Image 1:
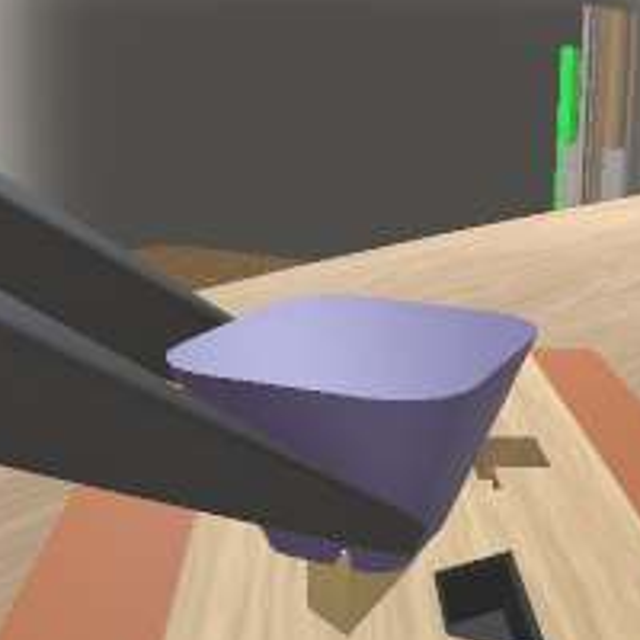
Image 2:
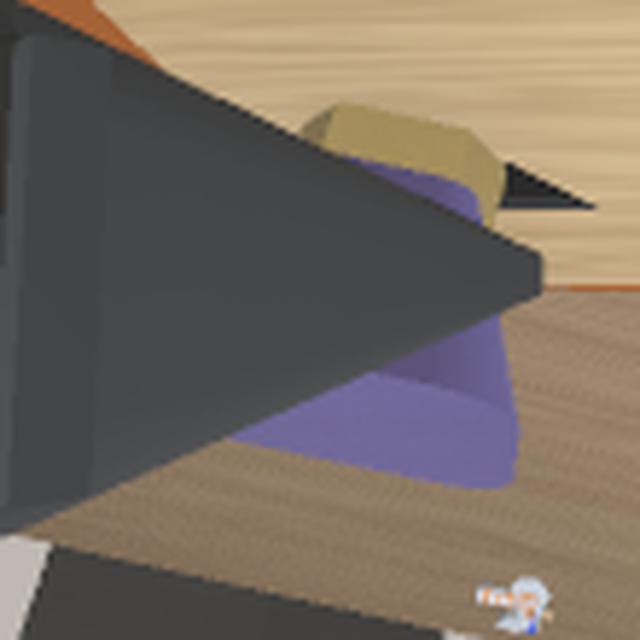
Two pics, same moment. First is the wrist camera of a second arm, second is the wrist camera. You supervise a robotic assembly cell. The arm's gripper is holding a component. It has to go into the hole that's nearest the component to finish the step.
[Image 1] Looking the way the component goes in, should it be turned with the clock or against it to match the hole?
Against it

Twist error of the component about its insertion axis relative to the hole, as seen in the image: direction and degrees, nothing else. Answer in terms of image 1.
clockwise 26°

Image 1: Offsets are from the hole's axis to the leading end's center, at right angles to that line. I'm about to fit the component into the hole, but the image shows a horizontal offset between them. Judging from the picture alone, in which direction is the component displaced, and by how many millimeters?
Left, 17 mm.
